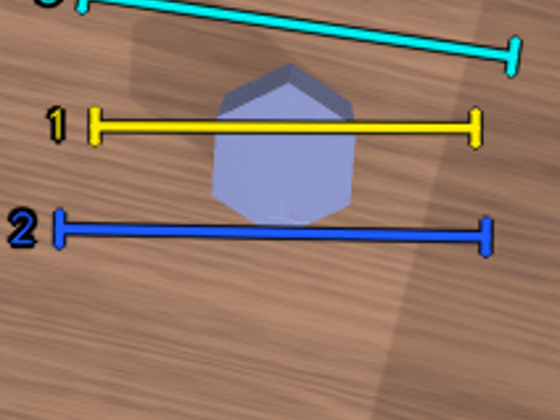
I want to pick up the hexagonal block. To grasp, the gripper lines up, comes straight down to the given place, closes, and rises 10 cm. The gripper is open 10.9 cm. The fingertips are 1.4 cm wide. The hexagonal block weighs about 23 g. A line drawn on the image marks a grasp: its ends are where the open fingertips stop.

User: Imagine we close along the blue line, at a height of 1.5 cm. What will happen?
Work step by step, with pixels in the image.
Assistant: Open fingertips: (59, 228) and (486, 236)
Way in: clear.
The fingers overlap it by 1.1 cm from their tips.
They meet a corner or a slope.
That's too steep for friction to hold.
Answer: It slips out as the fingers close.
